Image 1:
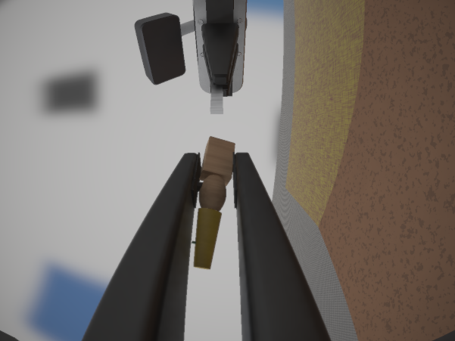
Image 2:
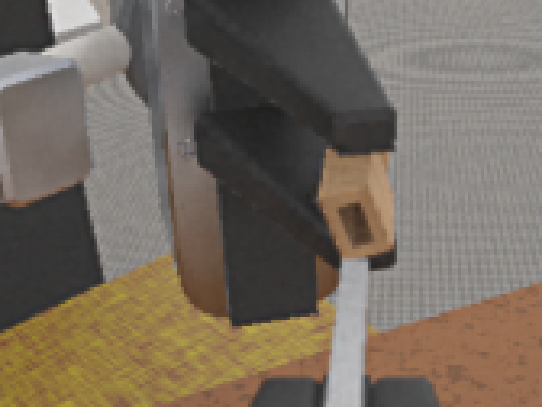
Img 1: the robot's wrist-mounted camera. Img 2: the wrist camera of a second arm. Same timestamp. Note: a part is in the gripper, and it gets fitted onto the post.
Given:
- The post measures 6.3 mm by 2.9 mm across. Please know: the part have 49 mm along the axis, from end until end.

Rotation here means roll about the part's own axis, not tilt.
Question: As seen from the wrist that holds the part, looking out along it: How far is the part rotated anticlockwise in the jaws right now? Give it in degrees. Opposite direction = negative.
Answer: -18
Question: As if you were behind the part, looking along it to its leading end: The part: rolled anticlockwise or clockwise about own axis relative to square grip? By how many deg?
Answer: 18° clockwise
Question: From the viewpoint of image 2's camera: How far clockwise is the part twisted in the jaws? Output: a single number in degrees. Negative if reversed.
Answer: -18
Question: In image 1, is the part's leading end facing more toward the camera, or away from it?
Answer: Away
